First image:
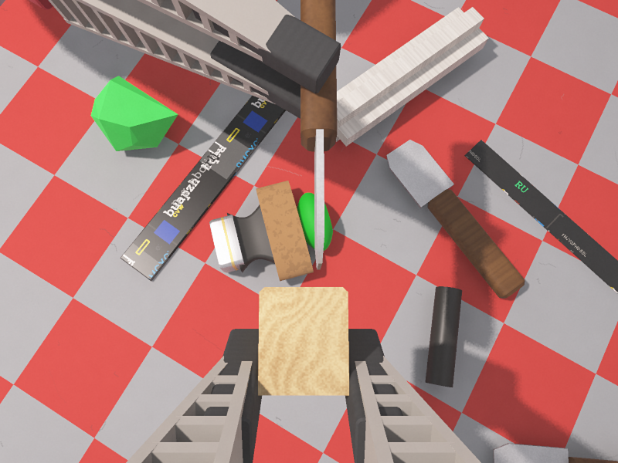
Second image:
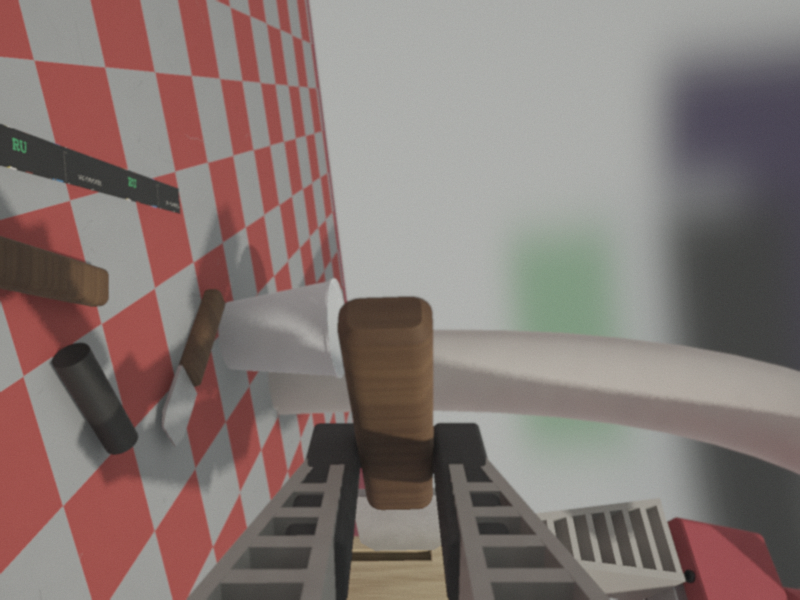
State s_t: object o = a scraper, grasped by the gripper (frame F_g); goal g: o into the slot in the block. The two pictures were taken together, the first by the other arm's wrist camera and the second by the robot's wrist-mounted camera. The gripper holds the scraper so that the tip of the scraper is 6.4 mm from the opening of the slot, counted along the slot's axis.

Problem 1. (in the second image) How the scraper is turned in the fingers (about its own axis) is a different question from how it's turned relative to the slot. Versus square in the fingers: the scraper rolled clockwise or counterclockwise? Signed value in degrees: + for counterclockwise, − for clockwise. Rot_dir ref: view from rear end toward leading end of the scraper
0
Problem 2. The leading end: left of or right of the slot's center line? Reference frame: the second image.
right
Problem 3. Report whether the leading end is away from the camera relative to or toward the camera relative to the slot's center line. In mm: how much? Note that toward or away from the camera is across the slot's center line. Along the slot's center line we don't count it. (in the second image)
toward, 0.3 mm
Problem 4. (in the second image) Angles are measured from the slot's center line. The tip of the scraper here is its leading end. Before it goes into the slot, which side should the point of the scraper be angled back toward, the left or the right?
It should be angled back toward the left.
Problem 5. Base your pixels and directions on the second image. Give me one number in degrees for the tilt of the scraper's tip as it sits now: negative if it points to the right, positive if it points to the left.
-2°
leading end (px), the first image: [319, 266]
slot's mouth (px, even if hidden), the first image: [319, 288]
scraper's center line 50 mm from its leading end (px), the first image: [318, 112]
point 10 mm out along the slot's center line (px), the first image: [319, 256]
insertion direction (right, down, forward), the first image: [0.00, 0.99, -0.13]
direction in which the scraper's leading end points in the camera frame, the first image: [0.00, 0.99, -0.17]
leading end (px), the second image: [404, 548]
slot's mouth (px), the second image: [388, 555]
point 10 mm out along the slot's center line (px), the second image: [388, 543]
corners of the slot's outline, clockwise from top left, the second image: [346, 550], [430, 550], [431, 560], [346, 560]
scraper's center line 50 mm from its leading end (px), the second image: [398, 472]
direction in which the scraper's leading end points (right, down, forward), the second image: [0.05, 0.67, 0.74]
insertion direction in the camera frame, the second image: [0.01, 0.67, 0.74]
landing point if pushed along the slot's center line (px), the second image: [404, 556]
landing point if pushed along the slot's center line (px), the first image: [319, 288]
